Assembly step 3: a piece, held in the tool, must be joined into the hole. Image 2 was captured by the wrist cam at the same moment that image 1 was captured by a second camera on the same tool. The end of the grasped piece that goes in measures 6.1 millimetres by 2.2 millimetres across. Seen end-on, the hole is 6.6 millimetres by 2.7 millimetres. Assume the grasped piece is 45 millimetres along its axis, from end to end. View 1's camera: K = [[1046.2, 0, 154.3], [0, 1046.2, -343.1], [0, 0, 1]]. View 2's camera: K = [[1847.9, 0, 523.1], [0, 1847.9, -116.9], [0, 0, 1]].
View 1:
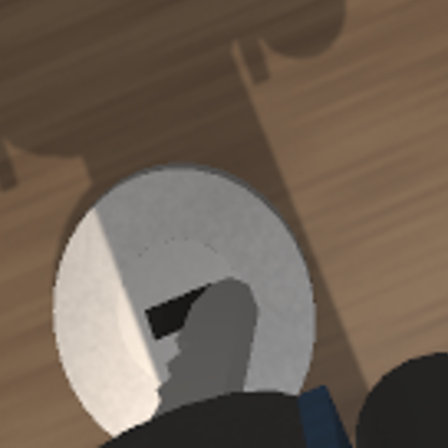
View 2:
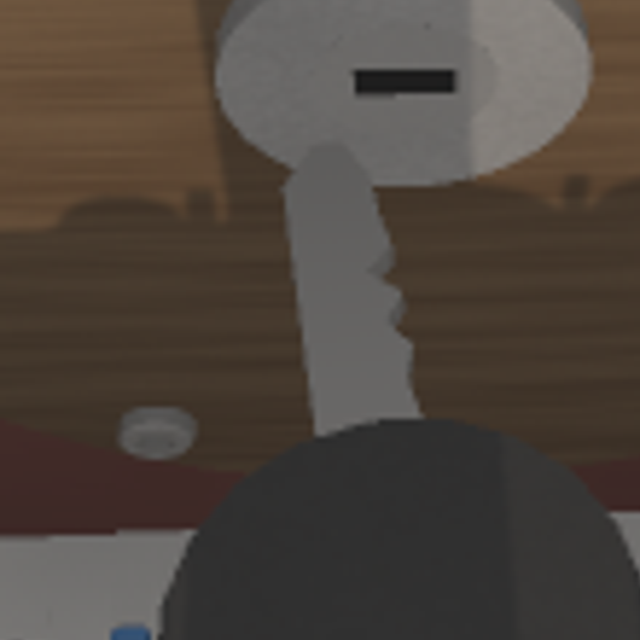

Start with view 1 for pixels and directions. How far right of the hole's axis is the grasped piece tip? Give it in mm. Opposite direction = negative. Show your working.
Tip at (225,293), hole at (182,311)
Gap along the axis ≈ 4.5 mm
Pushed straight in, it lands at (227,276)
Its miss has a component of 38.6 px right
Scale that way ≈ 10.99 px/mm
Offset = 38.6 / 10.99 = 3.5 mm
=> 3.5
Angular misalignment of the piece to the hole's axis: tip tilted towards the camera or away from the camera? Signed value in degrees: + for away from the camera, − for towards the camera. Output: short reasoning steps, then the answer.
If it were straight, the piece would be seen about 17° from end-on
It's seen about 25° from end-on
Its rear end leans 25 - 17 = 8° away from the camera, so its tip points towards the camera
=> -8
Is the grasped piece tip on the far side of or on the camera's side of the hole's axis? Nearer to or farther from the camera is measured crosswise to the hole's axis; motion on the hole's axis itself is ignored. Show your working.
View 1: tip at (225,293), hole at (182,311)
View 2: tip at (327,154), hole at (405,81)
Let g be the gap along the axis, d the offset away from view 1's camera, and s the offset to the right in view 1
s ≈ 3.5 mm
In view 1 it looks -2.3 mm out along the axis: 0.31 g + 0.95 d - 0.05 s = -2.3
In view 2 it looks 4.4 mm out along the axis: 0.8 g - 0.5 d - 0.33 s = 4.4
Solving: g = 4.6 mm, d = -3.7 mm
=> camera's side
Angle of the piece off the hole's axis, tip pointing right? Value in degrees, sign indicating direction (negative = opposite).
4
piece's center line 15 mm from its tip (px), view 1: (200,387)
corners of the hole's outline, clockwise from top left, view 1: (144,310), (210,282), (221,313), (154,341)
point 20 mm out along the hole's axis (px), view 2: (412,362)
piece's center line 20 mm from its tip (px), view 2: (371,432)
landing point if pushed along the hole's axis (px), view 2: (328,95)
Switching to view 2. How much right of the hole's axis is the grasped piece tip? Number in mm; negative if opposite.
-5.0
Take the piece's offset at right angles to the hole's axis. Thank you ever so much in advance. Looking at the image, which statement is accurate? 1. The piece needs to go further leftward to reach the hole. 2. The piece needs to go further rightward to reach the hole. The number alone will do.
2
